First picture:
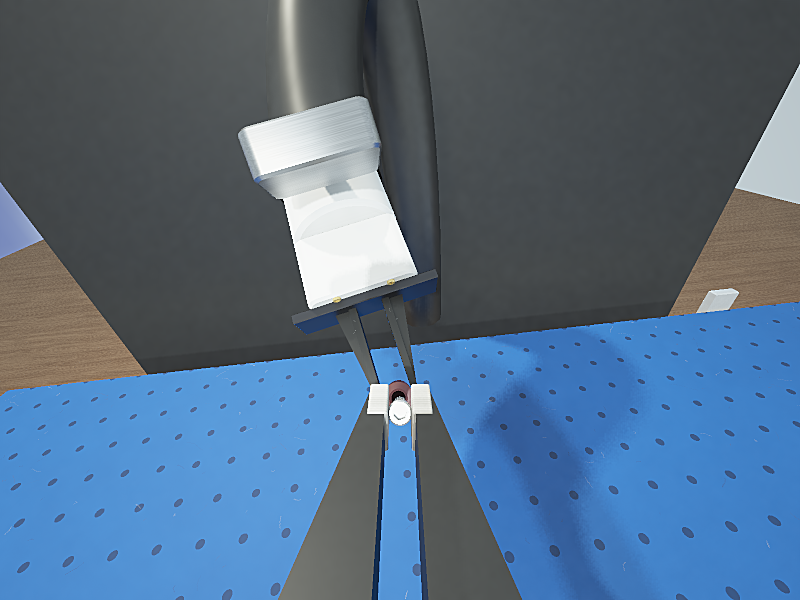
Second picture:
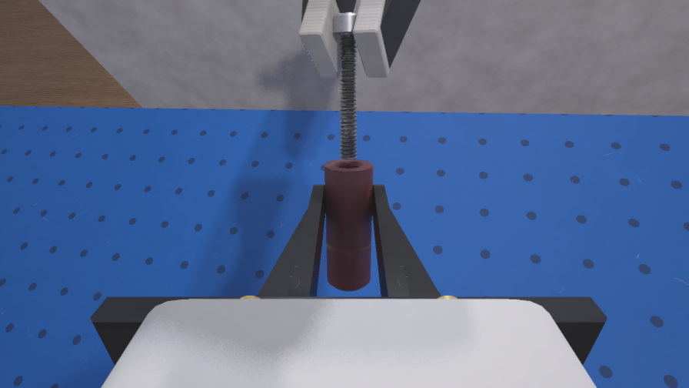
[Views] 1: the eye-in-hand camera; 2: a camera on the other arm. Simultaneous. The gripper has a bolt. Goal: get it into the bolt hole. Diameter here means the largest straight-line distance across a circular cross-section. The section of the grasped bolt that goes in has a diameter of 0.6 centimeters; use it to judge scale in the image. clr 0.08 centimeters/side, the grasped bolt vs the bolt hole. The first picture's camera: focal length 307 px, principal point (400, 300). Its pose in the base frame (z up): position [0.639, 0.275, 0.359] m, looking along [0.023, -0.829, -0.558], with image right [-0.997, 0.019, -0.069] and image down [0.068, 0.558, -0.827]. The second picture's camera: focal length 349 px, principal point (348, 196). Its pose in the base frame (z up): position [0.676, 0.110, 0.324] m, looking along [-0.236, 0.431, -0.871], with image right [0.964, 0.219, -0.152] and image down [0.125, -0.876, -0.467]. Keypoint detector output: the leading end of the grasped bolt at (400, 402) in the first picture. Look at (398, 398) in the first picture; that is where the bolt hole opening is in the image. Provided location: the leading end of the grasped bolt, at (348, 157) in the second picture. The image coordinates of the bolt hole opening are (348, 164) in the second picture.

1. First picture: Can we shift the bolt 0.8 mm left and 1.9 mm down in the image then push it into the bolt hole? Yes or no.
No. That move goes the wrong way. Move the bolt 0.8 mm left and 1.9 mm up in the image. Then slide it straight in.
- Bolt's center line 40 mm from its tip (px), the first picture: (400, 411)
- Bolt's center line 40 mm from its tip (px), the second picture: (348, 28)
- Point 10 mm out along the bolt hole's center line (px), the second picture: (348, 135)
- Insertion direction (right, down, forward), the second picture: [0.00, 0.94, 0.34]
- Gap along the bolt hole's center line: 1.9 mm
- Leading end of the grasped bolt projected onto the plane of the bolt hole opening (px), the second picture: (348, 163)
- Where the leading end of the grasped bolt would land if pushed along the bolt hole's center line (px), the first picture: (400, 402)
